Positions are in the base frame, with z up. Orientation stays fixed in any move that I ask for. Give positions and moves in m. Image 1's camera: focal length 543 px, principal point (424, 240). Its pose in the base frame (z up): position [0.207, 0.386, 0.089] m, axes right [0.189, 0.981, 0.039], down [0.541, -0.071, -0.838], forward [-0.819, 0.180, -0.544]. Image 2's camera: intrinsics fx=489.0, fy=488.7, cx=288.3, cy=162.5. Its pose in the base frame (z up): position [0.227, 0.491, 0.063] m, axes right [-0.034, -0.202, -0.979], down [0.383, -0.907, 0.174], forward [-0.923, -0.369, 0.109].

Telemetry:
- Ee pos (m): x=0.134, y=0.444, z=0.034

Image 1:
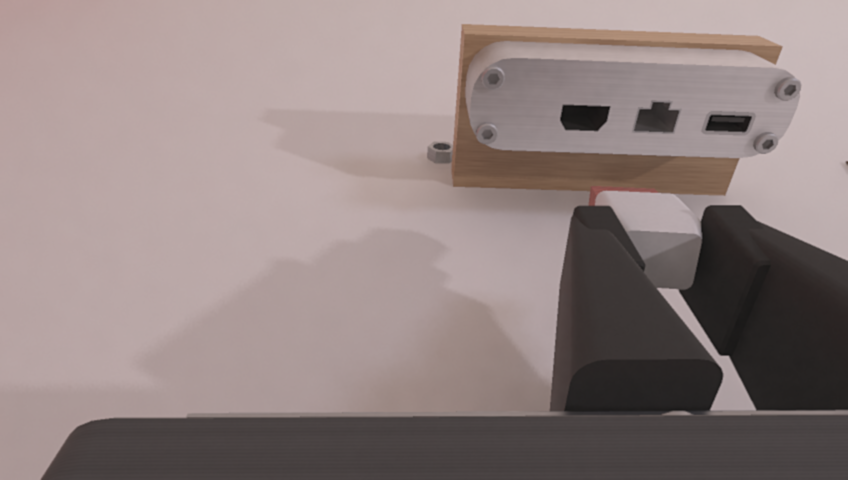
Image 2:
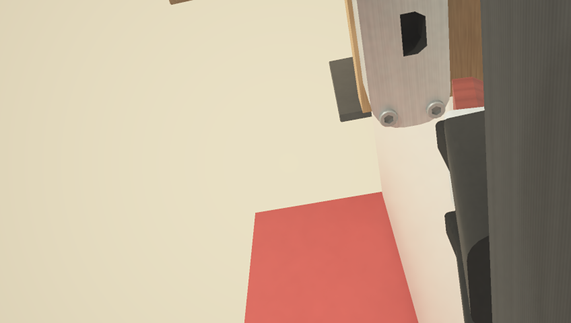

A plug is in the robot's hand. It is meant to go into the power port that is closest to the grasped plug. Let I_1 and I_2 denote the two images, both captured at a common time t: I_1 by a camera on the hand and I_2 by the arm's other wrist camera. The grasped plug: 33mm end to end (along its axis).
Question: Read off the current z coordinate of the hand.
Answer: 0.034

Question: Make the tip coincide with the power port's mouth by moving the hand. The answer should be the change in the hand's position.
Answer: x=-0.044, y=0.011, z=0.003
